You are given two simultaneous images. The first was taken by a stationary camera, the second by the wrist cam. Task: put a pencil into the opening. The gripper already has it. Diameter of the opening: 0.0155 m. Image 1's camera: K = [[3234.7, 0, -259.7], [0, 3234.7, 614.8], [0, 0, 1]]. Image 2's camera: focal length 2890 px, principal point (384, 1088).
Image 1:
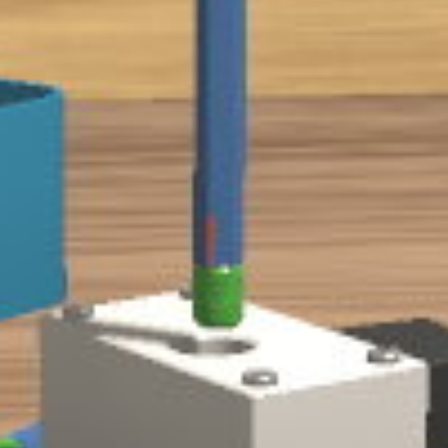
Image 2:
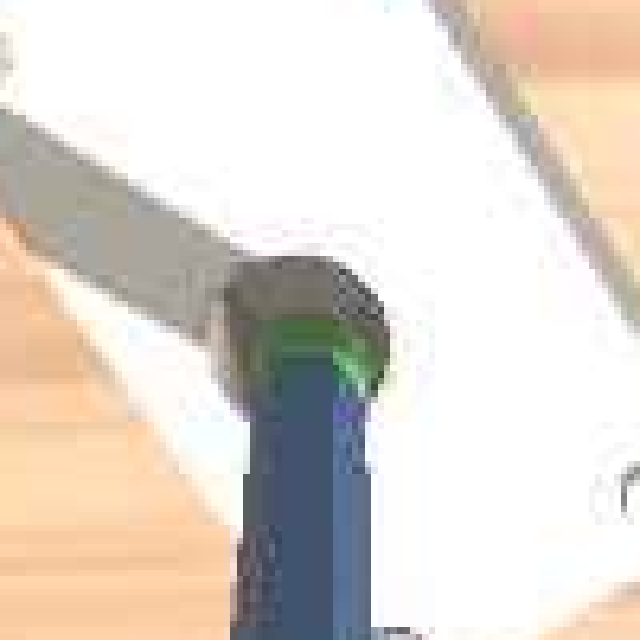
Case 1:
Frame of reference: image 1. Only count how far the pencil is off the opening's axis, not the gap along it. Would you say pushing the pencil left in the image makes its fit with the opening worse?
No
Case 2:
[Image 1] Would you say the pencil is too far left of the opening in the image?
No
